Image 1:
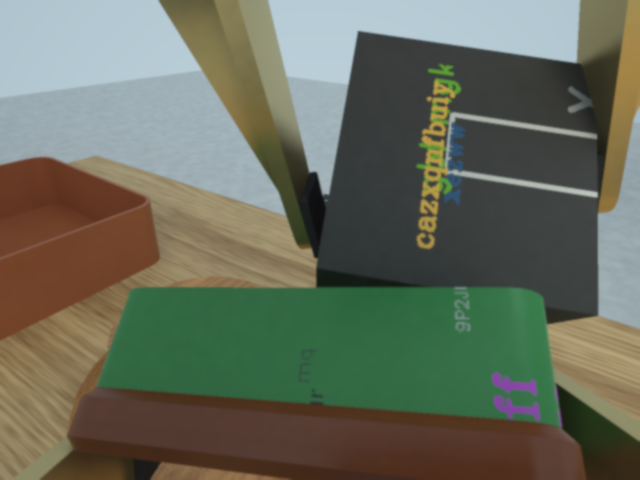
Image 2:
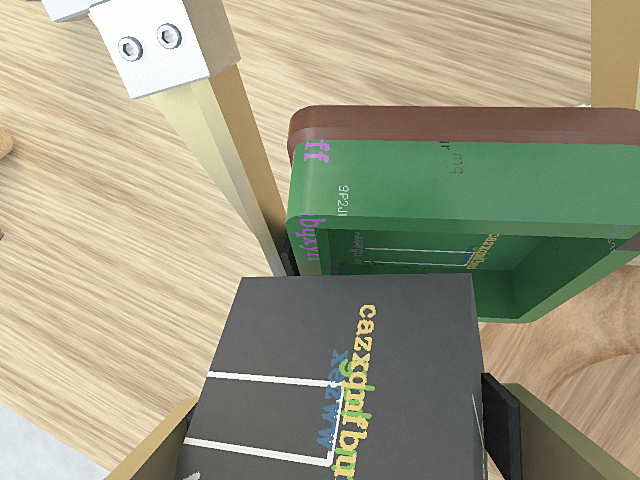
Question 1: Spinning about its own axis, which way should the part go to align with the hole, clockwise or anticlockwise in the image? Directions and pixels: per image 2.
It should go clockwise.
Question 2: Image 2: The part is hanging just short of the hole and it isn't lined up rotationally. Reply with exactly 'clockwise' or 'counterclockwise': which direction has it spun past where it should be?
counterclockwise
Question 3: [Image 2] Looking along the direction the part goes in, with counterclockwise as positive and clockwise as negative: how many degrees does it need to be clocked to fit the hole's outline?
-17°
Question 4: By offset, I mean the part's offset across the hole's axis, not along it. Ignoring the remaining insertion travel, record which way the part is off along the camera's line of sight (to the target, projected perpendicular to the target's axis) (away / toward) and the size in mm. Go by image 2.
Away, 1.8 mm
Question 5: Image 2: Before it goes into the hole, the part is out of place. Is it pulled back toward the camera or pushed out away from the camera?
Pushed out
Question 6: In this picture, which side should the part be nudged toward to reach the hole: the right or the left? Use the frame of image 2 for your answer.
It should be nudged toward the right.
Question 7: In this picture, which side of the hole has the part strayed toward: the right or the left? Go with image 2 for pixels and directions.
It has strayed toward the left.
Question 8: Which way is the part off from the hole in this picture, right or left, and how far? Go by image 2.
Left, 14.9 mm
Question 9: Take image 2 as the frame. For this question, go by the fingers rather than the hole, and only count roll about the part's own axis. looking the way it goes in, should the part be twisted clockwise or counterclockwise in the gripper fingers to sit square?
clockwise
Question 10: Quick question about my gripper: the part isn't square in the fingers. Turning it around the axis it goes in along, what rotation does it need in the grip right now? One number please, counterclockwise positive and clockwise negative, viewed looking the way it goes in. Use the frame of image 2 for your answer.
-15°
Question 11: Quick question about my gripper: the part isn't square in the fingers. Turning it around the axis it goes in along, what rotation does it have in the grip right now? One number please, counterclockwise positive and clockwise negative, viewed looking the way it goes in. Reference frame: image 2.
15°
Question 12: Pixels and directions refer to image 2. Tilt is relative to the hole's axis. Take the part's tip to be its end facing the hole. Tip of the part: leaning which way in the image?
Right
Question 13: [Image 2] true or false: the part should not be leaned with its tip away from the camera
true
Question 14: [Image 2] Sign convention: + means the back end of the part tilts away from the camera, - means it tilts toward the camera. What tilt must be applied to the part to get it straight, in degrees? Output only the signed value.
+12
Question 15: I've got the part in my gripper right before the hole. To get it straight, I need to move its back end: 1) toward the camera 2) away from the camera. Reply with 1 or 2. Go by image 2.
2
